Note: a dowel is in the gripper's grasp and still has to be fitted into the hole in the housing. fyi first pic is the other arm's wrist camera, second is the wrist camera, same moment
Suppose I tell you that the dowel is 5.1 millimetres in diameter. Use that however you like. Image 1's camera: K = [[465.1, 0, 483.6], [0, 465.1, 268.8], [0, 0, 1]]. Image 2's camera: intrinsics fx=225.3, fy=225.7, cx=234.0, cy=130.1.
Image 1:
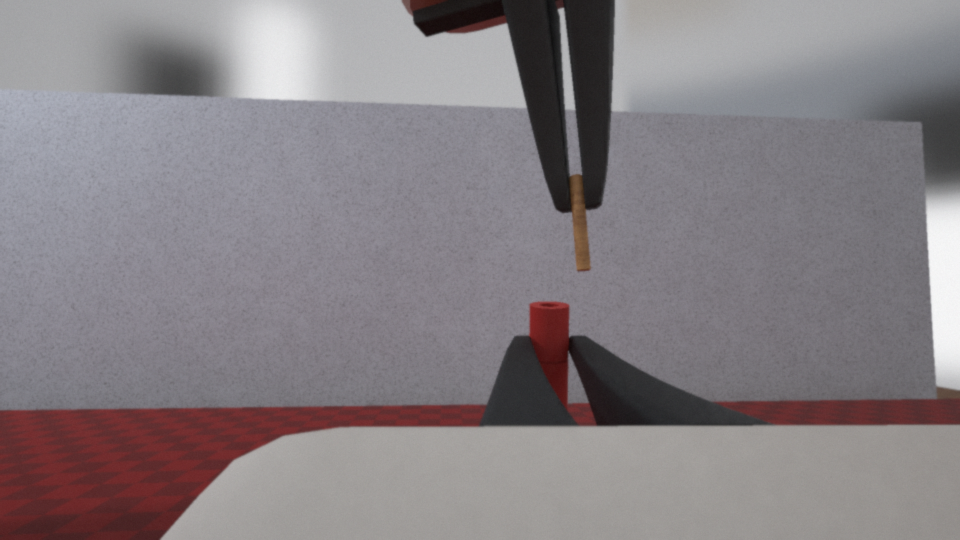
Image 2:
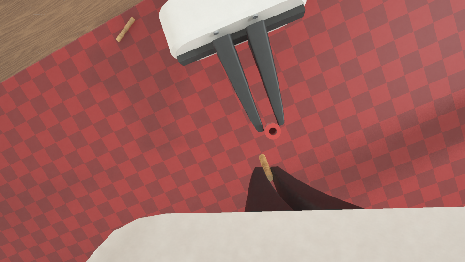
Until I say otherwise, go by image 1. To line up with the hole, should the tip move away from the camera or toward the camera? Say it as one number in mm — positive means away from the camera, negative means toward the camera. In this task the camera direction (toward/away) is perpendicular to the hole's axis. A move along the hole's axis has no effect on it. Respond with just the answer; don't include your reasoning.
-17.7

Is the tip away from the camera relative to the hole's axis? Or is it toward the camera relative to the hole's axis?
away

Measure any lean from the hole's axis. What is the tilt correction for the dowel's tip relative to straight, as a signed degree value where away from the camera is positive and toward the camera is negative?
+13°

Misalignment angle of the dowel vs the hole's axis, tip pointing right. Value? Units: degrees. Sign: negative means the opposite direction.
+5

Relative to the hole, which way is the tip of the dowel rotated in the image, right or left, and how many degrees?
Right, 5 degrees

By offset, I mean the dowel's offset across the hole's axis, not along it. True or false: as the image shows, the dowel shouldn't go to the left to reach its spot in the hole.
False
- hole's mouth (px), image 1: (549, 304)
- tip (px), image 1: (583, 270)
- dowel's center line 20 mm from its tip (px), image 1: (579, 216)
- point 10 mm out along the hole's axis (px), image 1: (549, 274)
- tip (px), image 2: (262, 157)
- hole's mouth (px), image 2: (272, 131)
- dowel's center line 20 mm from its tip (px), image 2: (265, 168)
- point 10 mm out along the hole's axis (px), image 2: (273, 132)
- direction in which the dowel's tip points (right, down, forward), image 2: [-0.01, -0.27, 0.96]
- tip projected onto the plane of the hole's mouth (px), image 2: (262, 154)
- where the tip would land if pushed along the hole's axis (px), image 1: (583, 296)

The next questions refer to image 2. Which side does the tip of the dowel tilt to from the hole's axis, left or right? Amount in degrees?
7° left
